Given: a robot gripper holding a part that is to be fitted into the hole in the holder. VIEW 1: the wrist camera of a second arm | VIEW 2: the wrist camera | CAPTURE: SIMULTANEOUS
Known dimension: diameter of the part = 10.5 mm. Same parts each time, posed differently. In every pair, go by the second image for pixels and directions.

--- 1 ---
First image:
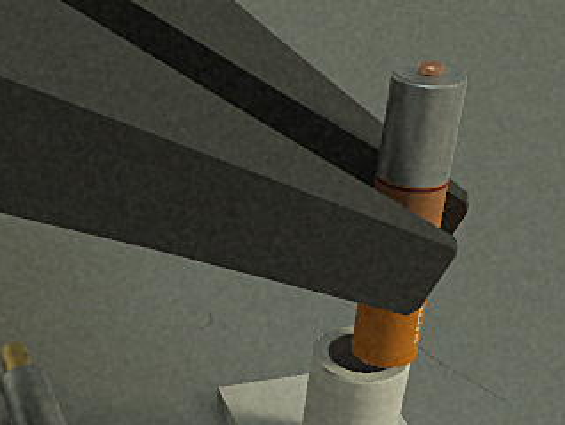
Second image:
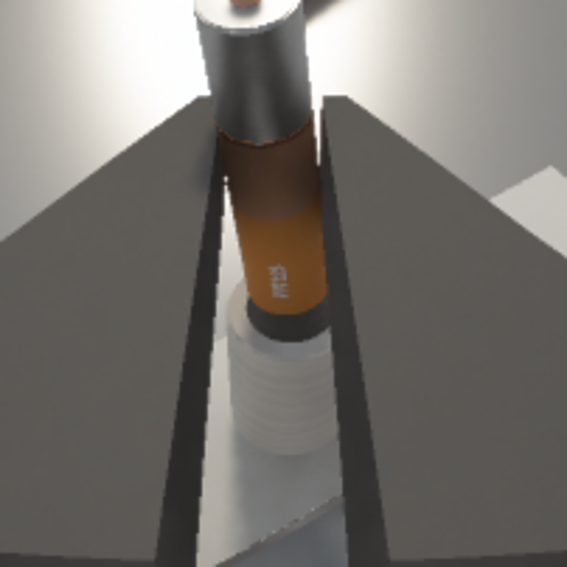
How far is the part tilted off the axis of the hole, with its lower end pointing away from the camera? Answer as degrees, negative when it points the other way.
1.9
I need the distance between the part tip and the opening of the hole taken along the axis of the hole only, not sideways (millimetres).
0.7 mm

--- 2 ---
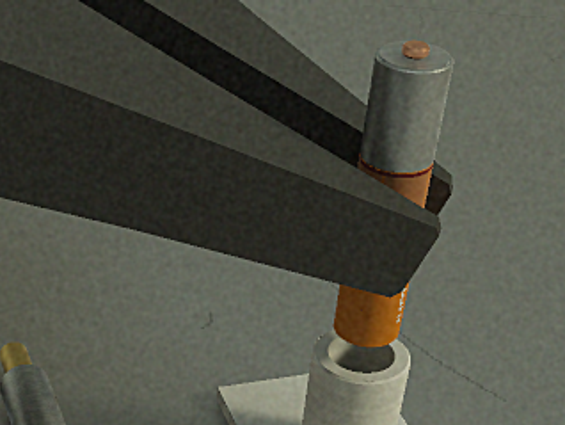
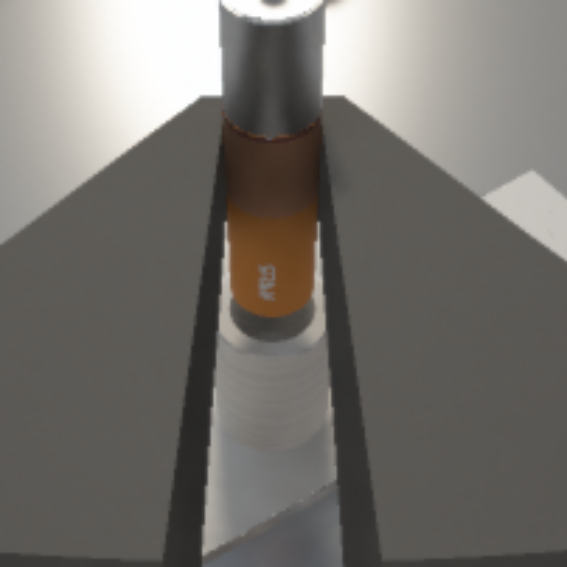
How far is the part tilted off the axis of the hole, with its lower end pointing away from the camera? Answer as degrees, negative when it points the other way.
0.0
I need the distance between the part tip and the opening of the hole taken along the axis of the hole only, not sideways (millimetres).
4.4 mm

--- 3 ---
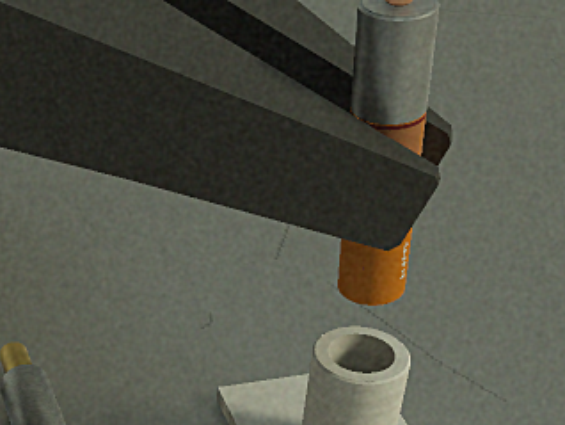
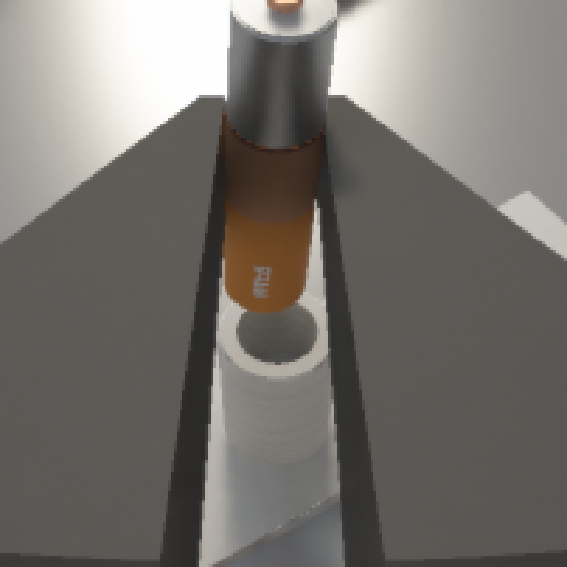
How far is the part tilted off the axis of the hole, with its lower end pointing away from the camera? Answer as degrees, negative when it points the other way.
3.5
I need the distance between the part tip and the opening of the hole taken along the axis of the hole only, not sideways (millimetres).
11.2 mm

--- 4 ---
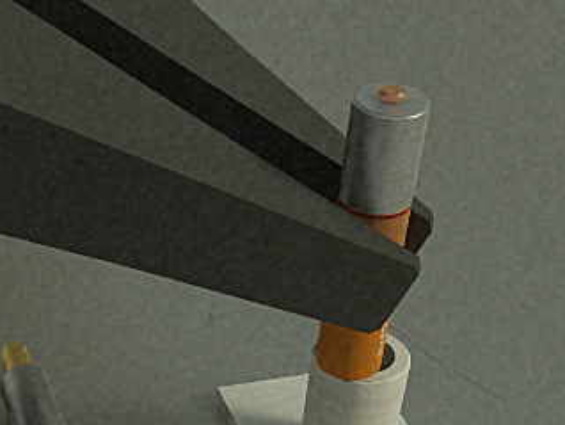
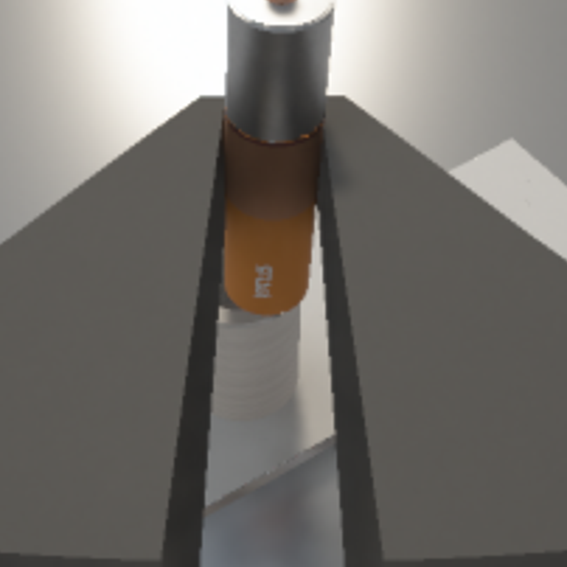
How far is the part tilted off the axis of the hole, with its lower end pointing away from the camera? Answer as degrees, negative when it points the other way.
0.1
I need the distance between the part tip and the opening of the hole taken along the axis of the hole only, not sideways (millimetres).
0.3 mm

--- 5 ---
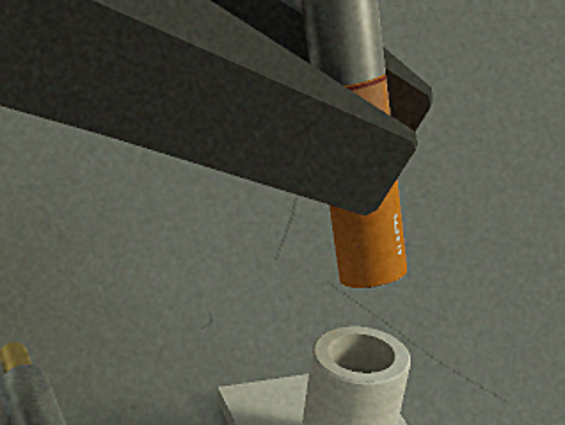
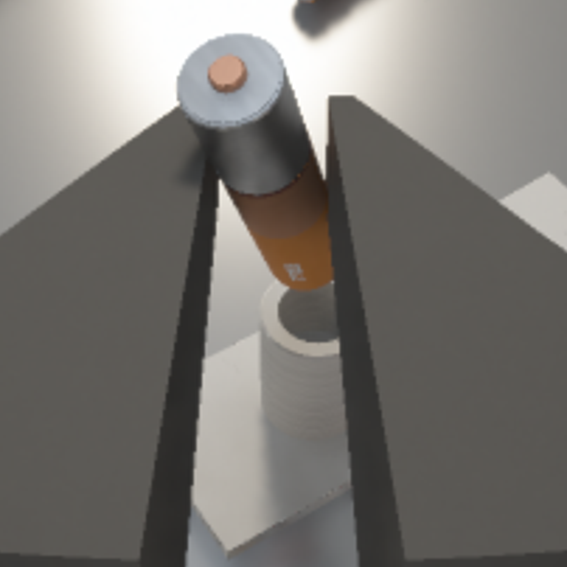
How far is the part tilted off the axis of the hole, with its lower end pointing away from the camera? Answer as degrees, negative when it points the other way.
18.5
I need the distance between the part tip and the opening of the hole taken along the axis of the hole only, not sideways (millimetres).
13.0 mm

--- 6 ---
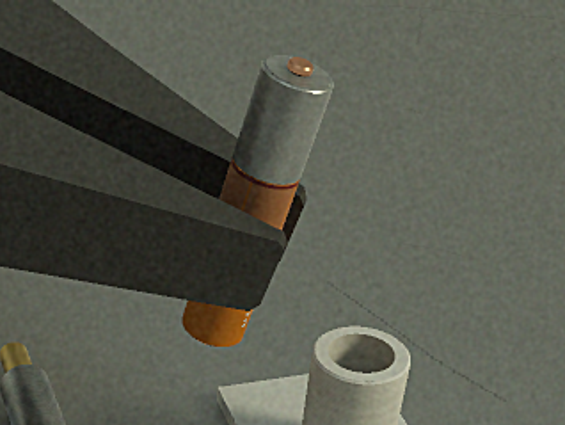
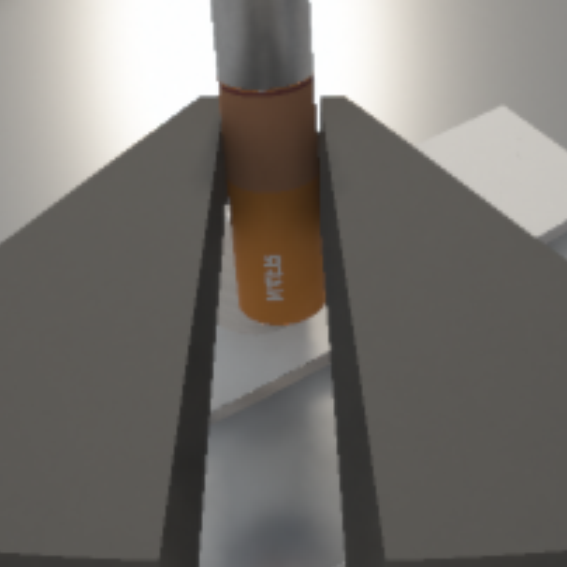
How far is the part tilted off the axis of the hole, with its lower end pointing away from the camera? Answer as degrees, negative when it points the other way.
-12.4
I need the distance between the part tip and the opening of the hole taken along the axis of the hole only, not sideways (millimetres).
1.9 mm
